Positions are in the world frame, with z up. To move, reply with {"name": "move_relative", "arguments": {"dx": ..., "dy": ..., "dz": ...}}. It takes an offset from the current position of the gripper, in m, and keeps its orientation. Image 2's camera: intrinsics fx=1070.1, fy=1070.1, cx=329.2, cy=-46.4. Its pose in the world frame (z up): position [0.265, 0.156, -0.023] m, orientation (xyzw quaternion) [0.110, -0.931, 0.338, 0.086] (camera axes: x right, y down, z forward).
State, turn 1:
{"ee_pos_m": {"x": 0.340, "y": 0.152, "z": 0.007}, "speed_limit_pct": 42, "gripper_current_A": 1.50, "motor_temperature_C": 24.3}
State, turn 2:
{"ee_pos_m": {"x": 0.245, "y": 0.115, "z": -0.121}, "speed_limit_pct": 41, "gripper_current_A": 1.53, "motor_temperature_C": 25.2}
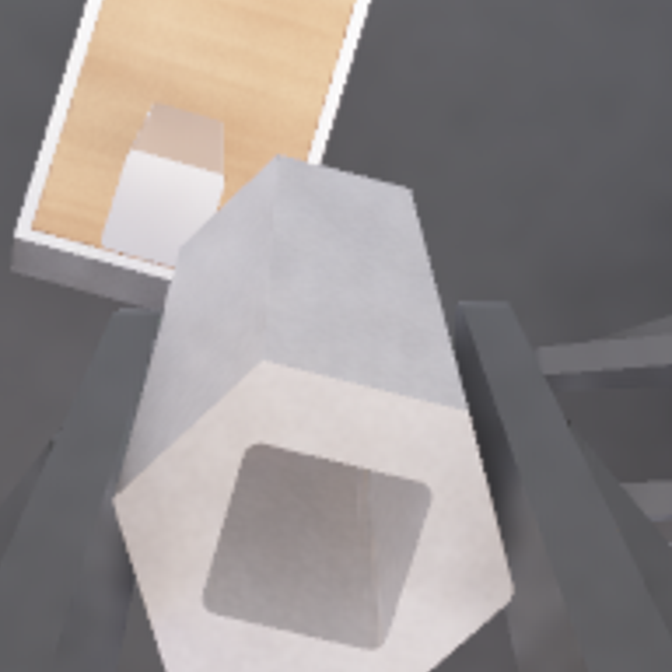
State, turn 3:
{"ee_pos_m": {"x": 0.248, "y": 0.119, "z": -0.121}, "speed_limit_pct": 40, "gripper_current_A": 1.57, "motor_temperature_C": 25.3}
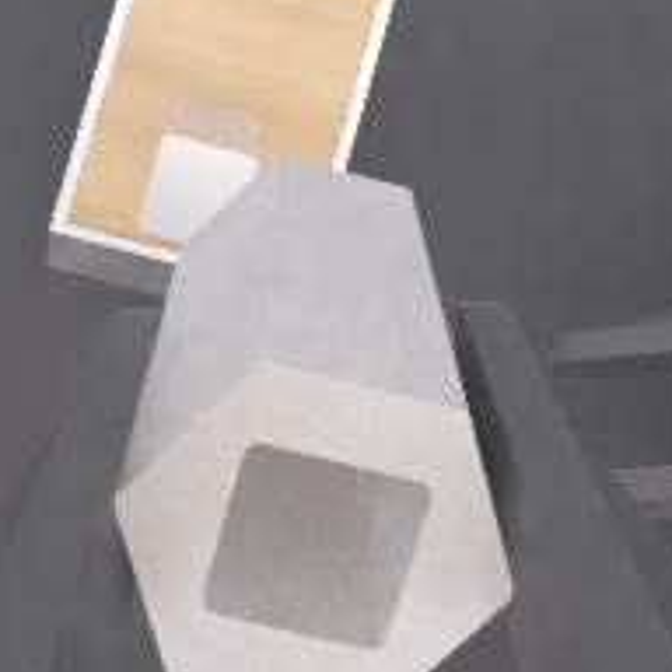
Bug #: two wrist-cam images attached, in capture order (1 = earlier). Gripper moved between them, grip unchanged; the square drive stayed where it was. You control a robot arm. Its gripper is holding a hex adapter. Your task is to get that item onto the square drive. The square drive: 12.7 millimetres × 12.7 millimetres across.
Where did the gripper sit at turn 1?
{"x": 0.340, "y": 0.152, "z": 0.007}

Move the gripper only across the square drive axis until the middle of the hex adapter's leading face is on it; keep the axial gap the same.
{"name": "move_relative", "arguments": {"dx": 0.014, "dy": 0.000, "dz": 0.000}}

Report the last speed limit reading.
40%

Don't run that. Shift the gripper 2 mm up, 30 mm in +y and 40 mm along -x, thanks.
{"name": "move_relative", "arguments": {"dx": -0.040, "dy": 0.030, "dz": 0.002}}
